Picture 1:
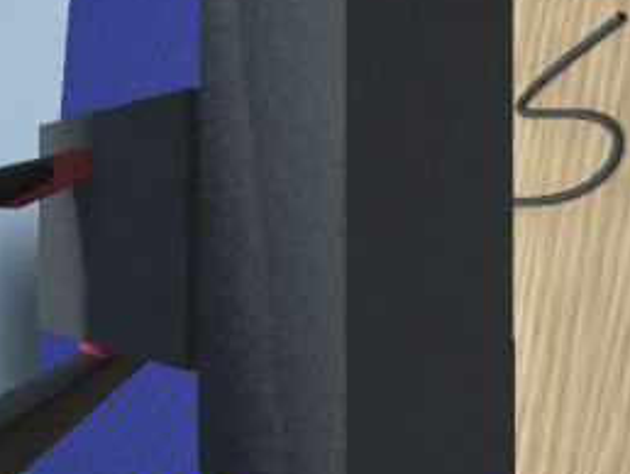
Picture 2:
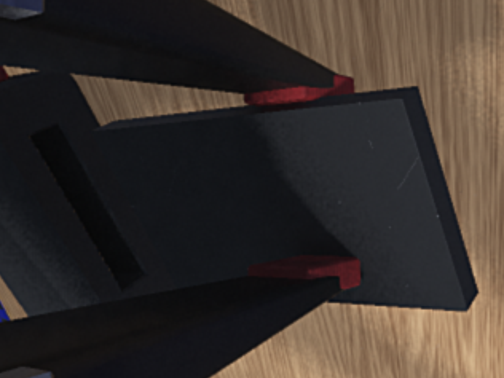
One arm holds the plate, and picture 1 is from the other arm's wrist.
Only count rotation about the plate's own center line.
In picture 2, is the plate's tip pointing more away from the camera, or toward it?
Away

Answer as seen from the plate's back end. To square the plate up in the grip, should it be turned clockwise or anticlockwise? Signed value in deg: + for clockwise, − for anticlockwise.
+27

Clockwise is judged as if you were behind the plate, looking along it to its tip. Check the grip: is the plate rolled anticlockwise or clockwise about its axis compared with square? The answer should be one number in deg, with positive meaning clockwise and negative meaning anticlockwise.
-27

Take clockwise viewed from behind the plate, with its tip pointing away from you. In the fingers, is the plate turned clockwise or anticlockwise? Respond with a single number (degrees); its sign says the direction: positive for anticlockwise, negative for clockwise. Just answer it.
+27
